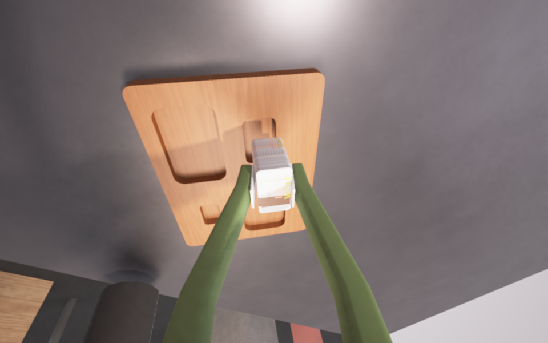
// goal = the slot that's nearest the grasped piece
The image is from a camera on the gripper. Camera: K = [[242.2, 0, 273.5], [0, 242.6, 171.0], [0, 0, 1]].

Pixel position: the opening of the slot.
(260, 141)
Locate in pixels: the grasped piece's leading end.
(267, 159)
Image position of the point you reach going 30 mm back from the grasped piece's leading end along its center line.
(273, 185)
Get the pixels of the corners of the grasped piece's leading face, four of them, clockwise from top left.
(251, 139), (280, 136), (280, 176), (255, 179)
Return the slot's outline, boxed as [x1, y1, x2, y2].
[241, 117, 276, 164]
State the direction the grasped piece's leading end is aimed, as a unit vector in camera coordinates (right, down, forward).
[-0.16, -0.63, 0.76]
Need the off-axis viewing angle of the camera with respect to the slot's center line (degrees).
33°
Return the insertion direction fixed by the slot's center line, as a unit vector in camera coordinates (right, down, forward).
[-0.16, -0.63, 0.76]
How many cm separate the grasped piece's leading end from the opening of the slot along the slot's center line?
2.74 cm
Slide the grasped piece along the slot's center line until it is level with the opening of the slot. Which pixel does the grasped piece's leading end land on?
(262, 140)
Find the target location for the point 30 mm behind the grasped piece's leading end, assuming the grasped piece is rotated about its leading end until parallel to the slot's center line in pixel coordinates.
(273, 185)
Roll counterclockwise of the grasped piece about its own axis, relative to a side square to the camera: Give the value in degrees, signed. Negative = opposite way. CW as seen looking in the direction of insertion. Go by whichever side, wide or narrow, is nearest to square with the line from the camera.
-8
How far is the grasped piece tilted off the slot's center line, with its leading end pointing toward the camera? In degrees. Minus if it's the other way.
0
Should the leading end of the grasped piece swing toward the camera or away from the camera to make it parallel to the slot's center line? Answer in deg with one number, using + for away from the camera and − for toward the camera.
0
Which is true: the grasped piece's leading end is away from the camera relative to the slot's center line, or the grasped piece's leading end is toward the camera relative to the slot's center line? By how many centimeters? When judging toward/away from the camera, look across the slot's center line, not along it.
toward, 0.09 cm
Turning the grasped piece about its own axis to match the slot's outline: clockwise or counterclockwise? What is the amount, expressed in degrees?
0°
